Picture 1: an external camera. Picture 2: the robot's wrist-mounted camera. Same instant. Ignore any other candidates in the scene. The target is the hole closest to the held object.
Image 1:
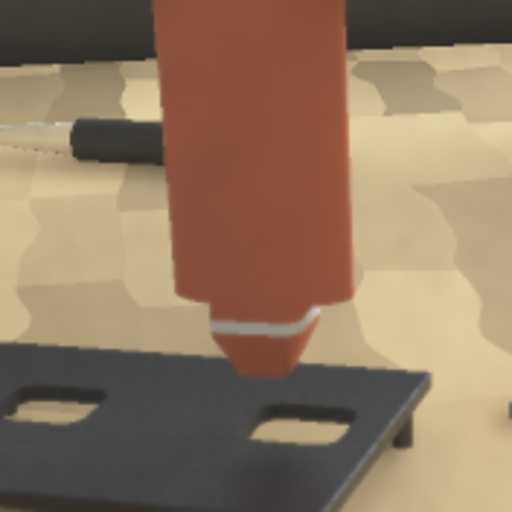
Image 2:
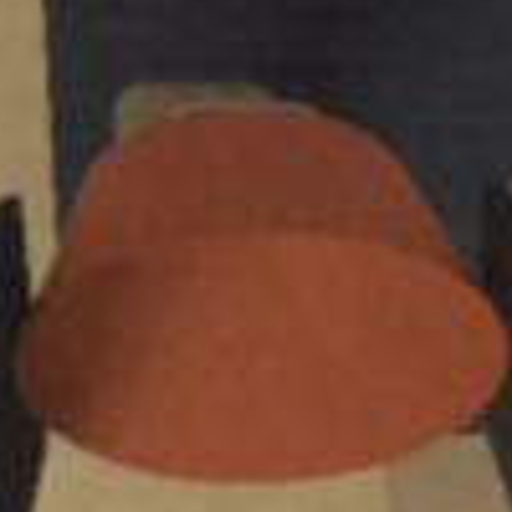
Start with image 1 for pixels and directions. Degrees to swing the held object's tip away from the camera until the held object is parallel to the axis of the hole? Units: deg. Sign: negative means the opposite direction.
0.7

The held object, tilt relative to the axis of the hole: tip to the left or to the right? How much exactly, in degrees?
right, 0.4°
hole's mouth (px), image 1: (298, 423)
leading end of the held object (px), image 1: (268, 368)
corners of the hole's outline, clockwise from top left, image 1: (266, 402), (363, 409), (333, 445), (232, 437)
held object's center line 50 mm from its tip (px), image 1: (254, 116)
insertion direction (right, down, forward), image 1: [0.03, 0.88, 0.48]
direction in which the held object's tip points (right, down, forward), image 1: [0.04, 0.88, 0.47]
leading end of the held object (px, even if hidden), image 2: (244, 172)
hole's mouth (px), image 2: (199, 167)
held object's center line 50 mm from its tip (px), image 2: (253, 256)
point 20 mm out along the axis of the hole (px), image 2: (196, 193)
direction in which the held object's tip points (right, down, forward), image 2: [-0.15, -0.32, 0.94]
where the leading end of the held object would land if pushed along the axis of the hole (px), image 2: (243, 158)
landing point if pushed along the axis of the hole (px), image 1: (270, 423)

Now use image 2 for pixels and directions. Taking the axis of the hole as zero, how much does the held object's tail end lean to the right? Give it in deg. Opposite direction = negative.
0.6
